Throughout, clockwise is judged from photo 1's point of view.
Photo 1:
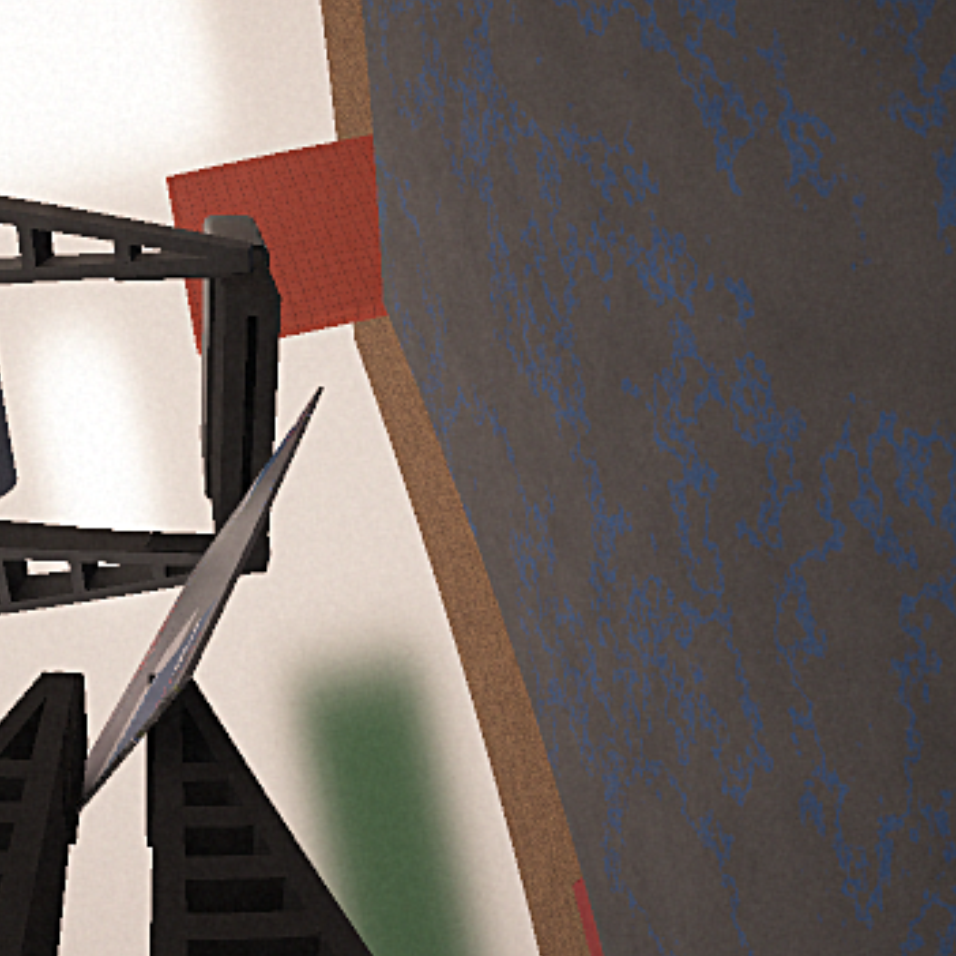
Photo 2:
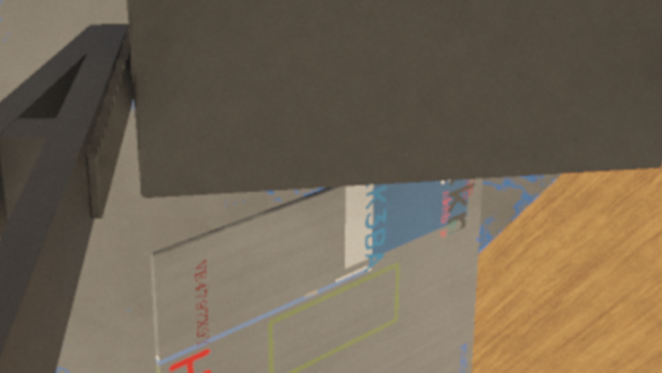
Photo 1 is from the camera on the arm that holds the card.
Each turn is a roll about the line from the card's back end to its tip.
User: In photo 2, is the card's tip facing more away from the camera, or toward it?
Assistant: Toward
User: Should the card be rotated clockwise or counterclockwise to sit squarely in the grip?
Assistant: Counterclockwise
